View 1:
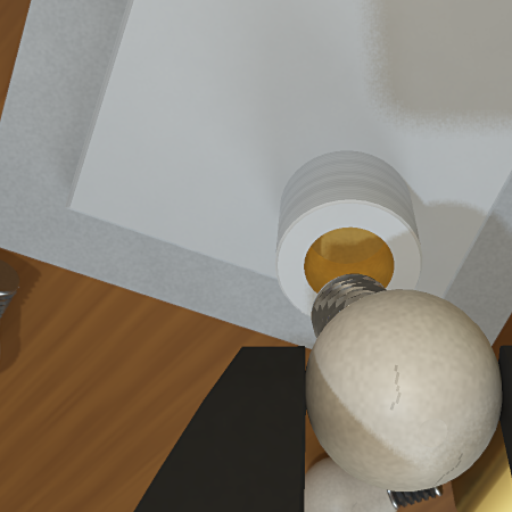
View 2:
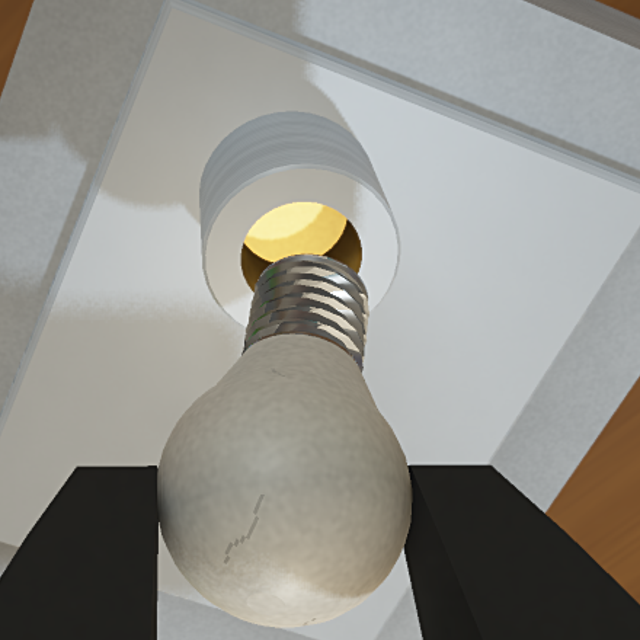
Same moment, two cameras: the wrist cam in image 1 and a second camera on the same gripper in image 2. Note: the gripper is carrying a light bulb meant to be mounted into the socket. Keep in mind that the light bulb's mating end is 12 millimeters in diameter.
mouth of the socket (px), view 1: x=349, y=266
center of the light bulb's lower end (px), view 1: x=351, y=312
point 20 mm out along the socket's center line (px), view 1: x=353, y=347
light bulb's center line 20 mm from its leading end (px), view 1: x=389, y=368
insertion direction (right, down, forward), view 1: [0.01, -0.44, 0.90]
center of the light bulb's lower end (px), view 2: x=312, y=294
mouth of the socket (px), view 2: x=301, y=257
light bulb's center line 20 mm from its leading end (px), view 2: x=289, y=444
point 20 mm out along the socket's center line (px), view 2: x=322, y=349
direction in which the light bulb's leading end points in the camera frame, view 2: [0.19, -0.65, 0.73]
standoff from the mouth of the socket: 11 mm
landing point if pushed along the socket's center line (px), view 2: x=301, y=249
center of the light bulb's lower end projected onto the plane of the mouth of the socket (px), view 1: x=348, y=272
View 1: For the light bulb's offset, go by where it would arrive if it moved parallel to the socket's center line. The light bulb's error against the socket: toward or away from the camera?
Away
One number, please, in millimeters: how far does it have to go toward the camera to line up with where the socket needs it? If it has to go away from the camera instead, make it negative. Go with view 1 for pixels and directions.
+1 mm
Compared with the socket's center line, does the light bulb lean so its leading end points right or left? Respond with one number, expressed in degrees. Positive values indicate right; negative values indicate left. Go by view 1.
-12
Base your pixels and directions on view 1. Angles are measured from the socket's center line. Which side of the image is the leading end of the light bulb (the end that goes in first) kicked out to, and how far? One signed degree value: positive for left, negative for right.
12°
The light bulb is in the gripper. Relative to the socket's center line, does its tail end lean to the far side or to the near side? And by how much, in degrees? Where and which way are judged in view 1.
15° to the near side
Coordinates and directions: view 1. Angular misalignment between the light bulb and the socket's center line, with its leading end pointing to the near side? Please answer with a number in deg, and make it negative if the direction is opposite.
-15
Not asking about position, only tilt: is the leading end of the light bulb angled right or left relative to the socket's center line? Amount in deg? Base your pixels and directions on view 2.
14° right
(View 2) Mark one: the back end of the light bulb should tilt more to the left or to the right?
right
